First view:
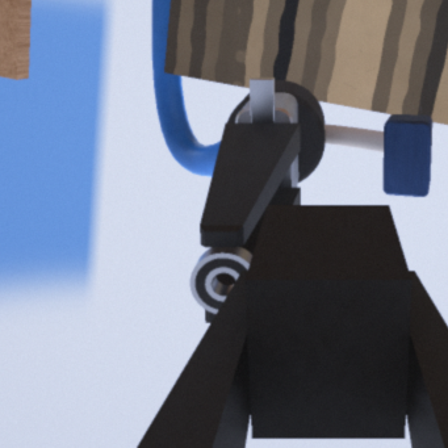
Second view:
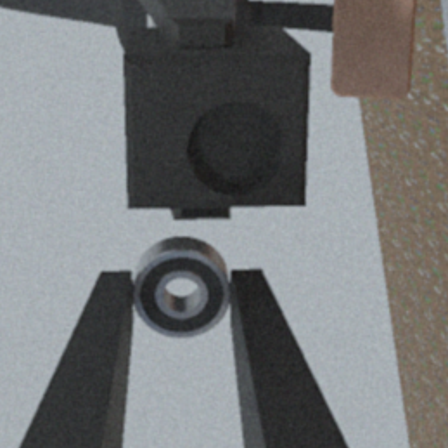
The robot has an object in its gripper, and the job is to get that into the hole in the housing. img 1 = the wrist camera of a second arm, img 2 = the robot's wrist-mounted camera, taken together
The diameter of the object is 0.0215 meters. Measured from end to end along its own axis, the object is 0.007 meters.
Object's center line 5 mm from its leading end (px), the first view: (226, 276)
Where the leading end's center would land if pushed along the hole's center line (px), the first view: (222, 289)
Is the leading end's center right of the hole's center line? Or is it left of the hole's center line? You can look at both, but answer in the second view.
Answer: Left
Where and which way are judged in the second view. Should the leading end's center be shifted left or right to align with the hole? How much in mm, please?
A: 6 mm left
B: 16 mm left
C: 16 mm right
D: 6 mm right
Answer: C
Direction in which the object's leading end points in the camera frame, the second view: [-0.02, -0.24, 0.97]
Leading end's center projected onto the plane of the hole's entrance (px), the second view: (181, 272)
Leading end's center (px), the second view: (181, 279)
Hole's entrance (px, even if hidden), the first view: (317, 253)
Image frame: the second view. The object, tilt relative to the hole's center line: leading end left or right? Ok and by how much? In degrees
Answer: 1 deg right
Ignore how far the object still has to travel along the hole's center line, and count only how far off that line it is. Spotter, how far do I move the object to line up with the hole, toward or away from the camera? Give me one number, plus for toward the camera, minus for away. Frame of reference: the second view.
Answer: +28 mm
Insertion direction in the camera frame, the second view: [-0.03, -0.23, 0.97]
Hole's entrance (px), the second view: (236, 149)
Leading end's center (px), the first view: (224, 284)
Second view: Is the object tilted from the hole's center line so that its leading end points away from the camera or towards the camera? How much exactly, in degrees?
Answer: 0 deg
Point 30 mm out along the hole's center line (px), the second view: (252, 203)
